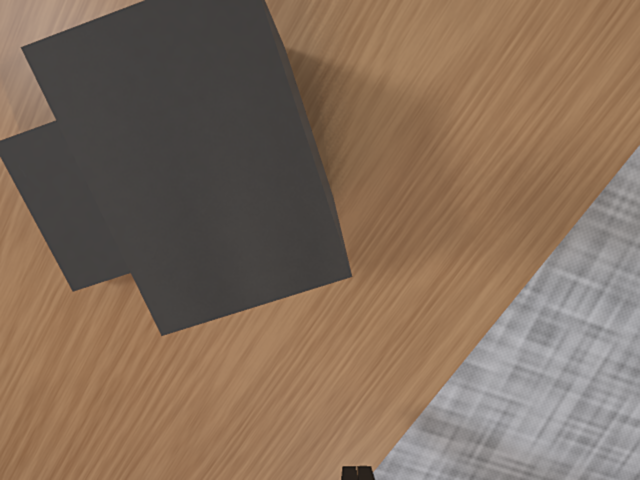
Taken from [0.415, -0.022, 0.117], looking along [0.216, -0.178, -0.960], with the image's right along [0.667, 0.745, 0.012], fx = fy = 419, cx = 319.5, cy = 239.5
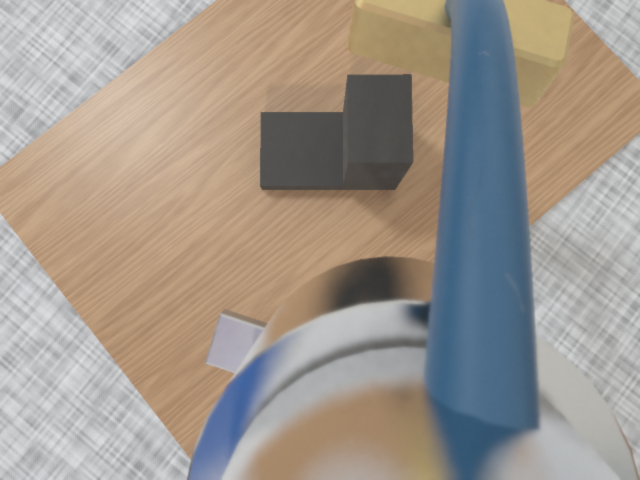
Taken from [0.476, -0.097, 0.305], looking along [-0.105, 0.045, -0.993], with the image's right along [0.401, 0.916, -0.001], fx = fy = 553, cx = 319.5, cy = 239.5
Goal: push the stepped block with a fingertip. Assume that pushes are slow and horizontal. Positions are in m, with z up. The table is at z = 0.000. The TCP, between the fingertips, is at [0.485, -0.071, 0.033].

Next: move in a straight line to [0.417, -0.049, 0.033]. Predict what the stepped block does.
It slides along with almost no turn.

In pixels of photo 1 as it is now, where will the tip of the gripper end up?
[224, 216]
